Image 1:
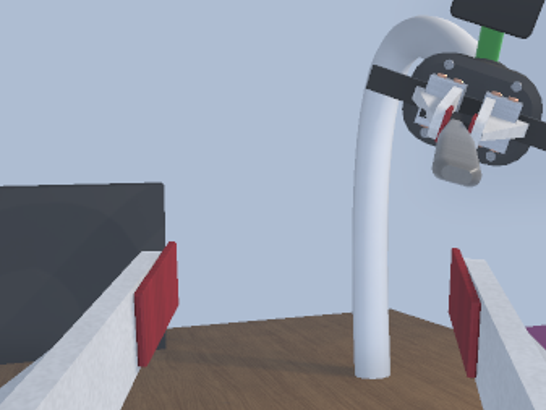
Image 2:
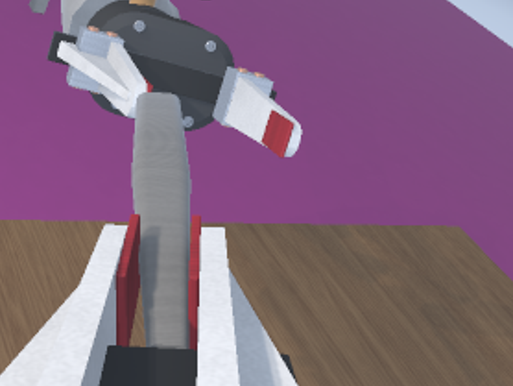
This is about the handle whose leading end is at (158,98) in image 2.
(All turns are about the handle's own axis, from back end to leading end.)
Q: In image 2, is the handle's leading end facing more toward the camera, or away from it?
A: Away
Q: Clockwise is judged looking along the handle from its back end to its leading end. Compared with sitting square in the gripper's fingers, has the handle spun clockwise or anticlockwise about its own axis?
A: Clockwise
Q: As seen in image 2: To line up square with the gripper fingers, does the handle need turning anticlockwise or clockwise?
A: Anticlockwise
